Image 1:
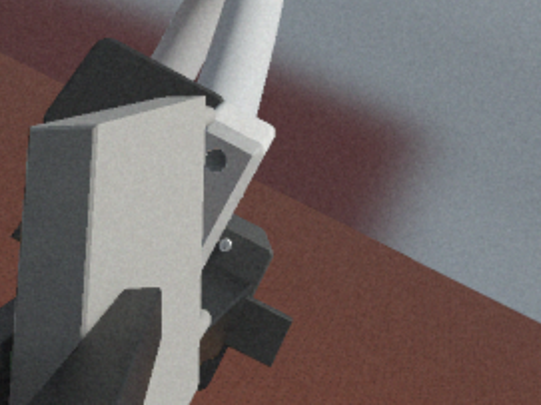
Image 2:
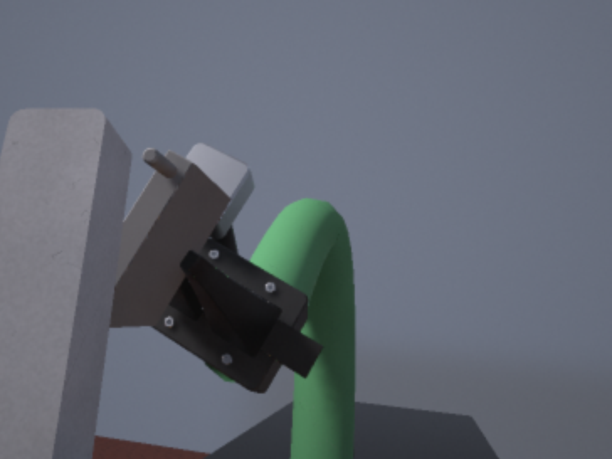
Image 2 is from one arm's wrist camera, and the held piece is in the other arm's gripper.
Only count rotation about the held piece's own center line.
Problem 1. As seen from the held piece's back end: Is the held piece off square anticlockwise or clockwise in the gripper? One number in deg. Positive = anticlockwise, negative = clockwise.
0
